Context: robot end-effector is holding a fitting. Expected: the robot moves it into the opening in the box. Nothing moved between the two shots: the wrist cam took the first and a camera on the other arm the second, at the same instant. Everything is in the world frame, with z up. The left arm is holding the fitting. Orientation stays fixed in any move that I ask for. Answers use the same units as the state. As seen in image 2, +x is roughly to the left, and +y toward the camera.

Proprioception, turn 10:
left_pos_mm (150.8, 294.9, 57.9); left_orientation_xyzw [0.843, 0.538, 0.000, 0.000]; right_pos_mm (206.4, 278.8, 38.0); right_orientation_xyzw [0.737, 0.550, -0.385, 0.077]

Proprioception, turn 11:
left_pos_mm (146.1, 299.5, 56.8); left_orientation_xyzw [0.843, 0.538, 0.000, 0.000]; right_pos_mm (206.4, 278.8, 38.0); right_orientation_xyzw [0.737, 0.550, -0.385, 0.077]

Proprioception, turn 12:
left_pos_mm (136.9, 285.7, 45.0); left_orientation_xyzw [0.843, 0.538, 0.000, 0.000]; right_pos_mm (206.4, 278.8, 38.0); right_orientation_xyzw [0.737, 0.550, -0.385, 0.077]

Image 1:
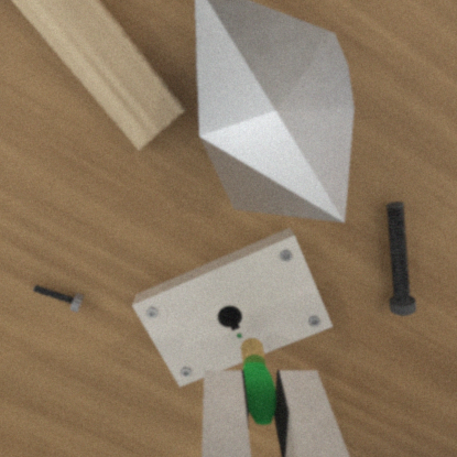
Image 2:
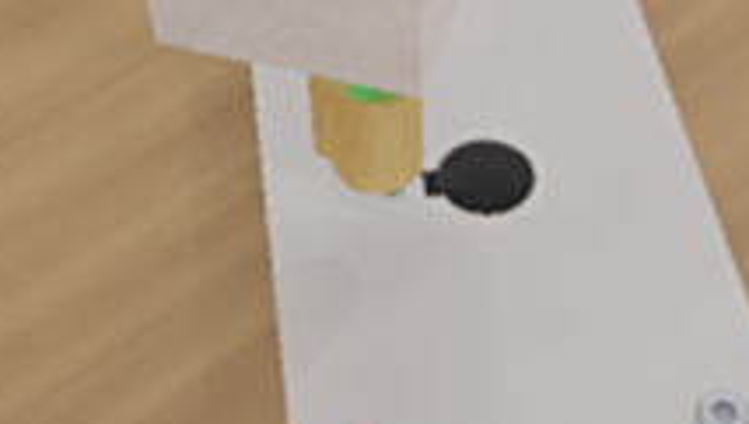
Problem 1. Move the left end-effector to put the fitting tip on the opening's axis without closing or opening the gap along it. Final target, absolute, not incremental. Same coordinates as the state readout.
(126.6, 282.0, 45.0)

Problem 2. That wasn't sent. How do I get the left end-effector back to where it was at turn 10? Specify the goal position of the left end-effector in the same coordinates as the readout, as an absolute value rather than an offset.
(150.8, 294.9, 57.9)
